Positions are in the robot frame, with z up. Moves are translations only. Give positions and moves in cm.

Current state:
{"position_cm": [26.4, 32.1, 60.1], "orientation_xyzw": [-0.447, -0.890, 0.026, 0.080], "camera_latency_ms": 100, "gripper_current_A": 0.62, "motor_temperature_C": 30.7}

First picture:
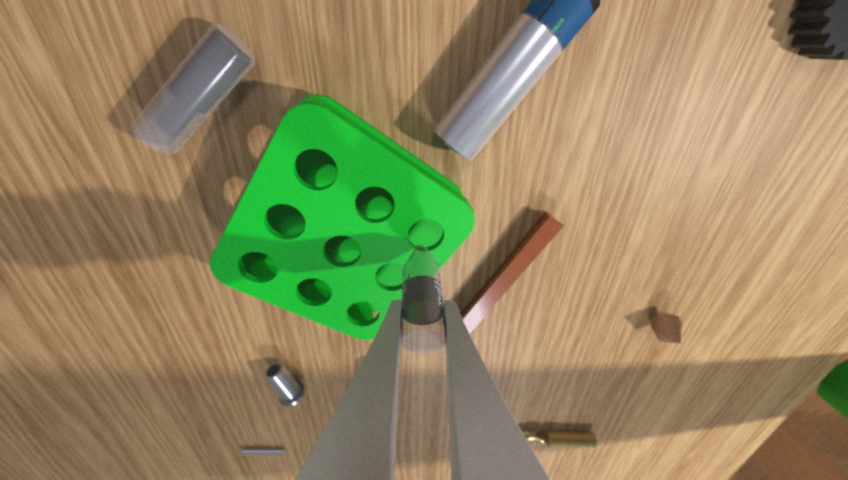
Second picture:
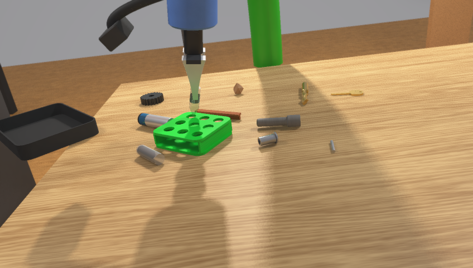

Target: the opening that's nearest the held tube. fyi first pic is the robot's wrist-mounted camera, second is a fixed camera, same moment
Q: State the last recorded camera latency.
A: 100 ms

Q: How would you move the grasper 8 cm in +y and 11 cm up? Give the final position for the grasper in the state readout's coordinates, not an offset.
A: [26.4, 40.1, 71.1]
